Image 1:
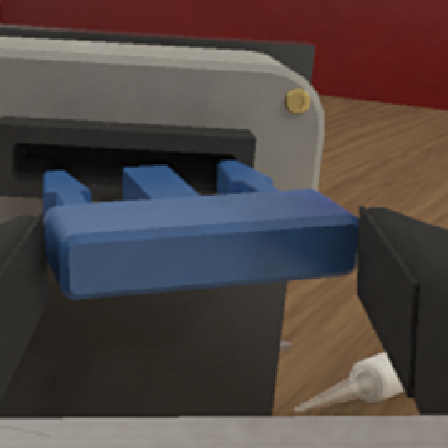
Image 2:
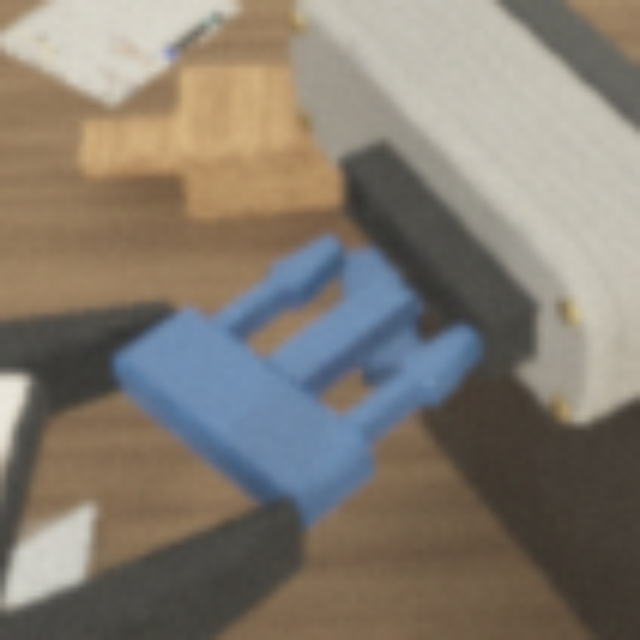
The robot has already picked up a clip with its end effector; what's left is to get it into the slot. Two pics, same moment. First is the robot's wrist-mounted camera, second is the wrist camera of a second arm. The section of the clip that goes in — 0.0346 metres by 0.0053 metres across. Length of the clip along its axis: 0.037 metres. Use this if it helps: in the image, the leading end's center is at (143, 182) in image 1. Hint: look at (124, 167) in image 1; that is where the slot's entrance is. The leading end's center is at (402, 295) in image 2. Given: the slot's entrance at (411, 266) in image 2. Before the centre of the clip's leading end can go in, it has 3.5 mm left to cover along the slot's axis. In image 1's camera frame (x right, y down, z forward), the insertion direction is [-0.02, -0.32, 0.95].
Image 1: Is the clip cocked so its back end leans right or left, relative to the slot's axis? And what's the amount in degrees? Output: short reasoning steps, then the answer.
Leading end at (143, 182)
30 mm back along its center line: (199, 240)
If it were straight, that would be at (150, 232)
The difference has a component of 49.6 px right
At about 7.81 px/mm, that's 49.6 / 7.81 = 6.4 mm
Its back end leans asin(6.4 / 30) = 12° that way, so its leading end points left
So: right, 12°

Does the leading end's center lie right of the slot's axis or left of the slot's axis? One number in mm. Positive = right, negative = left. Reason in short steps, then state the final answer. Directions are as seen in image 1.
Leading end at (143, 182), slot at (124, 167)
Gap along the axis ≈ 3.5 mm
Pushed straight in, it lands at (142, 178)
Its miss has a component of 18.2 px right
Scale that way ≈ 6.29 px/mm
Offset = 18.2 / 6.29 = 2.9 mm
So: 2.9

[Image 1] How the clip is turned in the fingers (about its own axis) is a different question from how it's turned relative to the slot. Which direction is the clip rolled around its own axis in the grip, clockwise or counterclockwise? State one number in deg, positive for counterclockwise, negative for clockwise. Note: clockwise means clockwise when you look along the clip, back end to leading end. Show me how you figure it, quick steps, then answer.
Across its leading end, its midline runs from (44, 188) to (238, 176)
Square in the fingers, that would run from (44, 193) to (238, 172)
So it's rolled about 2° clockwise
So: -2

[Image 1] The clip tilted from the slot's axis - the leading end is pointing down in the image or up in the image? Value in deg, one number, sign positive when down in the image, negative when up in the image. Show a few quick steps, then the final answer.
Leading end at (143, 182)
30 mm back along its center line: (199, 240)
If it were straight, that would be at (150, 232)
The difference has a component of 9.3 px down in the image
At about 7.56 px/mm, that's 9.3 / 7.56 = 1.2 mm
Its back end leans asin(1.2 / 30) = 2° that way, so its leading end points up in the image
So: -2

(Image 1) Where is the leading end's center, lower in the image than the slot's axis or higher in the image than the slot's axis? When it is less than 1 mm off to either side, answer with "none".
lower

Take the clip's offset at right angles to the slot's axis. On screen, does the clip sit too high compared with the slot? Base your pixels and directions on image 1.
No

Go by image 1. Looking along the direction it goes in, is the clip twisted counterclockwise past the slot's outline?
Yes.

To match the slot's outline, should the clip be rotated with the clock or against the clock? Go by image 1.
with
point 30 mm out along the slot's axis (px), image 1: (127, 213)
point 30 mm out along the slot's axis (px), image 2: (228, 350)
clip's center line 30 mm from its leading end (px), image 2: (243, 414)
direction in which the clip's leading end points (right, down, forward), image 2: [0.68, -0.54, 0.49]
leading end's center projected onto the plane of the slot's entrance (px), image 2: (422, 285)

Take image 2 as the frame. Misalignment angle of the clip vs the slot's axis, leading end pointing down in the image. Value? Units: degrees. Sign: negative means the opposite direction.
-11

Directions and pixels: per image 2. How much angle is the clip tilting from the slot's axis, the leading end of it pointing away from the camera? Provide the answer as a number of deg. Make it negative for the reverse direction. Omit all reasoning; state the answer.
7
